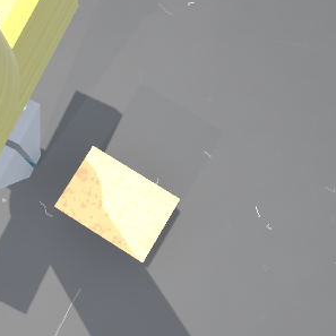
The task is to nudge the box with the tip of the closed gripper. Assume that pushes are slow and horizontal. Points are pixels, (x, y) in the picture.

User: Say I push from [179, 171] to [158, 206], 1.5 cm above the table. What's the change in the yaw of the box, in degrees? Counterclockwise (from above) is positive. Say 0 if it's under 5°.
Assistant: -23
